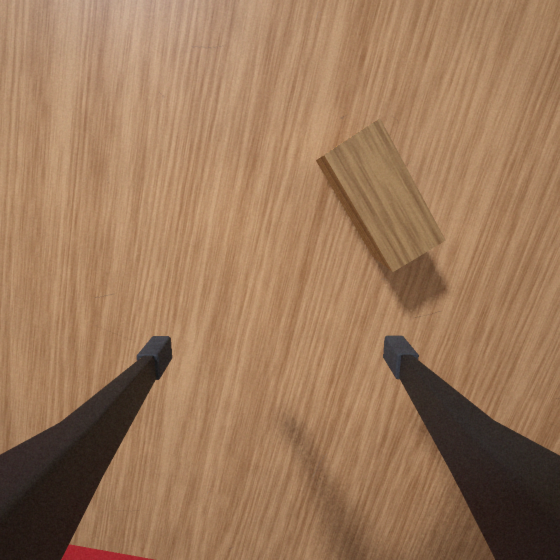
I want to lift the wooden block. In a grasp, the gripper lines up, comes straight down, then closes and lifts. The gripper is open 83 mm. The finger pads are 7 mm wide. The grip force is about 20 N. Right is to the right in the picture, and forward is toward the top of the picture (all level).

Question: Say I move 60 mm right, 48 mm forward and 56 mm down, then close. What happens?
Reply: The fingers miss it, and close on air.

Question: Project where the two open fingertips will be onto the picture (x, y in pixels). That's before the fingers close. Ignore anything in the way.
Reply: (313, 212) and (477, 212)

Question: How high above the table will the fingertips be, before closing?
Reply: 46 mm
